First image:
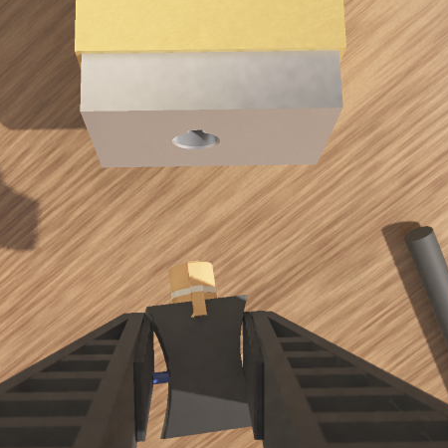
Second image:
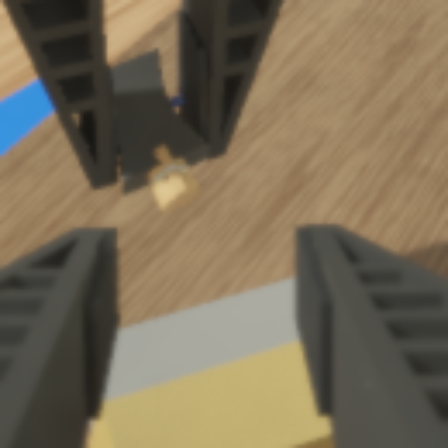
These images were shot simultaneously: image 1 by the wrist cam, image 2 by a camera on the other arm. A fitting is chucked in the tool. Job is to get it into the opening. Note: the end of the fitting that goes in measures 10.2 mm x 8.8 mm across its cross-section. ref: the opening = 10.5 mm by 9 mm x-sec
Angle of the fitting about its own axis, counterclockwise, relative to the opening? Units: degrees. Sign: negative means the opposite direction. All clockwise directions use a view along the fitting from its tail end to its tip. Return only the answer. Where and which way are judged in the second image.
-6

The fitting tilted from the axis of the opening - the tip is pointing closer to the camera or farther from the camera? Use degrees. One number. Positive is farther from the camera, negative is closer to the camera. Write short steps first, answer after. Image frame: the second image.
Tip at (181, 201)
30 mm back along its center line: (121, 81)
If it were straight, that would be at (137, 76)
The difference has a component of 1.8 px closer to the camera
At about 1.99 px/mm, that's 1.8 / 1.99 = 0.9 mm
Its tail end leans asin(0.9 / 30) = 2° that way, so its tip points farther from the camera
Final answer: 2
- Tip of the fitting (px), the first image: (190, 266)
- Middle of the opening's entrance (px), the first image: (196, 141)
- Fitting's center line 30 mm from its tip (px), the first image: (211, 421)
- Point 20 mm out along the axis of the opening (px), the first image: (197, 235)
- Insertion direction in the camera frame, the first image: [-0.01, -0.97, 0.24]
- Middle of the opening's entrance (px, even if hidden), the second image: (216, 322)
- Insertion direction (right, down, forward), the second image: [0.33, 0.86, -0.40]
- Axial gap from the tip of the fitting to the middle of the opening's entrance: 26.3 mm
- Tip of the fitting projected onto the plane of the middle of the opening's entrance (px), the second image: (223, 320)
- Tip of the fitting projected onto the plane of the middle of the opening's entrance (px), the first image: (188, 141)
